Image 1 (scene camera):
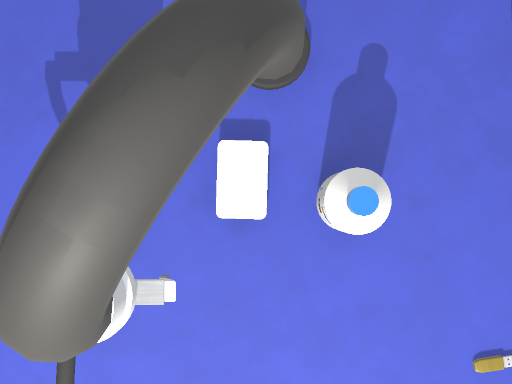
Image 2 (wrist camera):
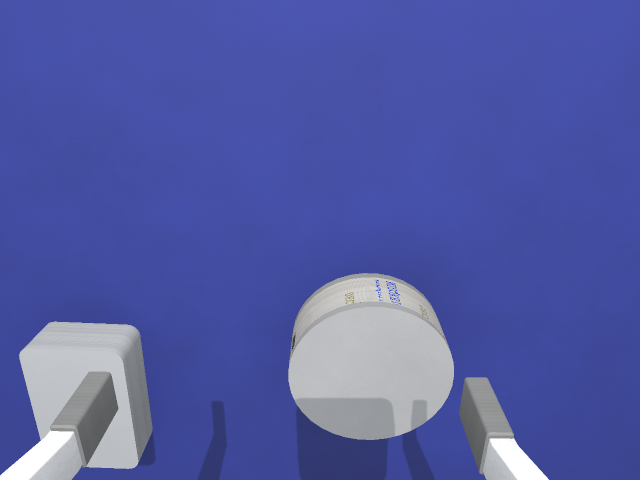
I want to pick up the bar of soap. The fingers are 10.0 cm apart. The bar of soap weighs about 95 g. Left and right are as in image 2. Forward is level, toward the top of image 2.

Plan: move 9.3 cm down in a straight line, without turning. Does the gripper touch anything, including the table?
No.
